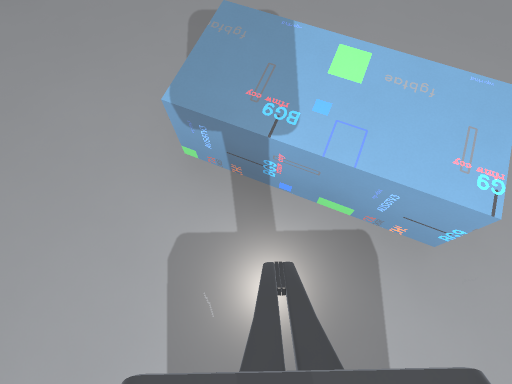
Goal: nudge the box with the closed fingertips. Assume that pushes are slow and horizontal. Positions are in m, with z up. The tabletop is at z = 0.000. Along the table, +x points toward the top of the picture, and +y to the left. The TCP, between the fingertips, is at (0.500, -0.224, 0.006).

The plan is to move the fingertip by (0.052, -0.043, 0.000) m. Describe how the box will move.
It slides, and turns counterclockwise by about 20° (seen from above).

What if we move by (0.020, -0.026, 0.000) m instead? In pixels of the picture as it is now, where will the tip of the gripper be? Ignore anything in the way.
(329, 223)

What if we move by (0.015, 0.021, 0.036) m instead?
(228, 211)
